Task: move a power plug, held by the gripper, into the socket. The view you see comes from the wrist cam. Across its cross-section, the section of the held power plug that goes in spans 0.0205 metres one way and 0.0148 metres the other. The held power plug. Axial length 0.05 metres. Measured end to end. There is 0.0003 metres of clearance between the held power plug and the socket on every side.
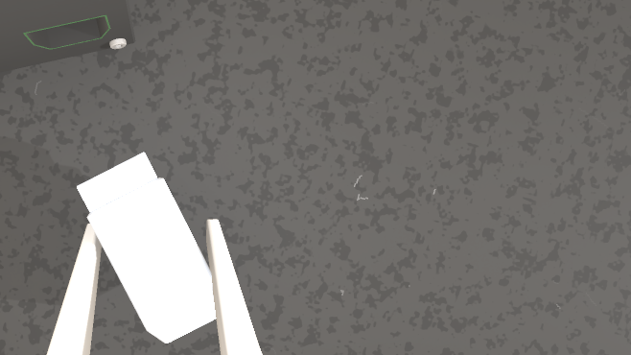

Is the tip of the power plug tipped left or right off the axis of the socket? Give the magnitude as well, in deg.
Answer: Left, 14.3°
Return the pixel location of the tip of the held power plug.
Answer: x=112, y=170
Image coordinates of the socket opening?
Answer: x=70, y=34
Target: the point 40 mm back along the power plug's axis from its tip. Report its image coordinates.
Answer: x=177, y=294
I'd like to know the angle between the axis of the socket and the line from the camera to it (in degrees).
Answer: 70.4°
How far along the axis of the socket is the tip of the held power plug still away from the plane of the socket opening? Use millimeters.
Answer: 38.9 mm
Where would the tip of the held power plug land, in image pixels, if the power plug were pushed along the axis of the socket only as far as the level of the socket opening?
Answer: x=80, y=32
